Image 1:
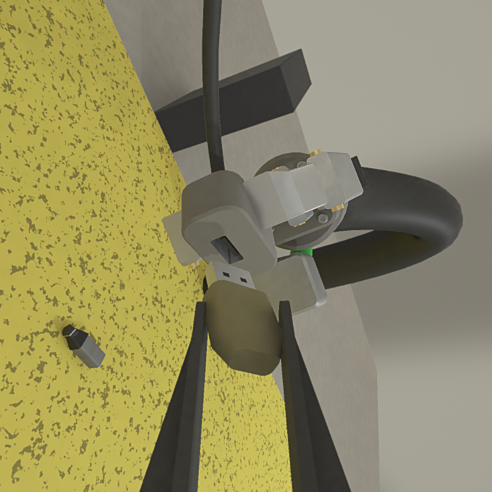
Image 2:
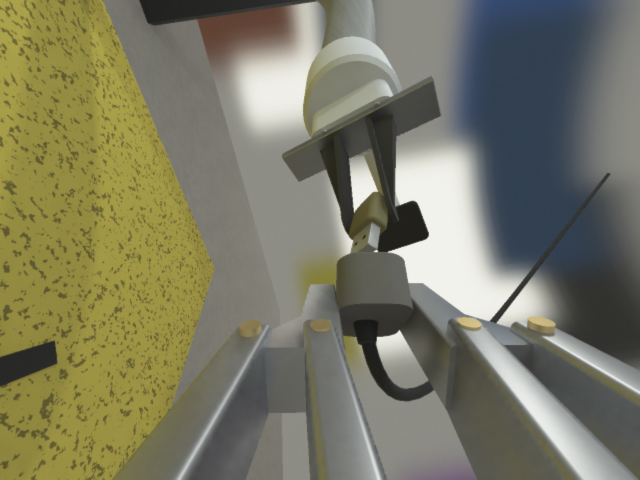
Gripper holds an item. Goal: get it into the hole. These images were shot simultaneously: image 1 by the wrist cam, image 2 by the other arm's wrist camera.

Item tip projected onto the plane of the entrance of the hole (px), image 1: [224, 240]
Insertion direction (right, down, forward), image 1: [-0.10, -0.75, 0.66]
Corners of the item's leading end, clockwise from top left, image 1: [211, 258], [249, 271], [241, 283], [204, 271]
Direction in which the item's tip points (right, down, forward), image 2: [-0.25, 0.71, -0.66]

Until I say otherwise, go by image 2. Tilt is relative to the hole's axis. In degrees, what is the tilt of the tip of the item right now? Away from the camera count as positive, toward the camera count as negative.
-13°

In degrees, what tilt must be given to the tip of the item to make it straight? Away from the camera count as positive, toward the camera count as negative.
+13°
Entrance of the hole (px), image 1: [227, 250]

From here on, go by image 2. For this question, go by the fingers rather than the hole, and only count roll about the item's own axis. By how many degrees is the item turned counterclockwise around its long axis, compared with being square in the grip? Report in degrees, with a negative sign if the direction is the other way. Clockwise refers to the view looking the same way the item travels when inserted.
-30
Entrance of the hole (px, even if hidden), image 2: [362, 276]

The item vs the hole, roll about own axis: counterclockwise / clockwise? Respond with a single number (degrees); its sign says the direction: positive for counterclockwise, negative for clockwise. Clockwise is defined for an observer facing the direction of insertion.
32
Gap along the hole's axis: 12 mm
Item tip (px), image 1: [227, 271]
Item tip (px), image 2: [362, 254]

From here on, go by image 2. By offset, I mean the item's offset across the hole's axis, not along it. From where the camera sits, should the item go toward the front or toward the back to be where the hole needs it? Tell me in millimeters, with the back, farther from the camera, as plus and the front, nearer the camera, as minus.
-5 mm

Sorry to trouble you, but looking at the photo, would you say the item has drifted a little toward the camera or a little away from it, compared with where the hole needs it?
away
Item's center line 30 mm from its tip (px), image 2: [371, 205]
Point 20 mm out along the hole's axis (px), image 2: [358, 229]

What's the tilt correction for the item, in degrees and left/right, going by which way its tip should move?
11° right

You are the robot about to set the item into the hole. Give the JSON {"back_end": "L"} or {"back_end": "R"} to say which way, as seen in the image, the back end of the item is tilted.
{"back_end": "R"}
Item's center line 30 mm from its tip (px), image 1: [251, 351]
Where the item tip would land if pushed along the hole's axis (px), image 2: [364, 282]
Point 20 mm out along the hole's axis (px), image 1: [232, 306]

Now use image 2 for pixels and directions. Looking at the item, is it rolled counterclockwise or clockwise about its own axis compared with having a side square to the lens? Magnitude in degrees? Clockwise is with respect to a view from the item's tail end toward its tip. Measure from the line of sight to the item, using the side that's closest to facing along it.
Counterclockwise, 31 deg

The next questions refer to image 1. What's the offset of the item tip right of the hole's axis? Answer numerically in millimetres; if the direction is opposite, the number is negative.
-1

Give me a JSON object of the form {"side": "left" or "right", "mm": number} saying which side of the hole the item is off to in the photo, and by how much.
{"side": "left", "mm": 1}
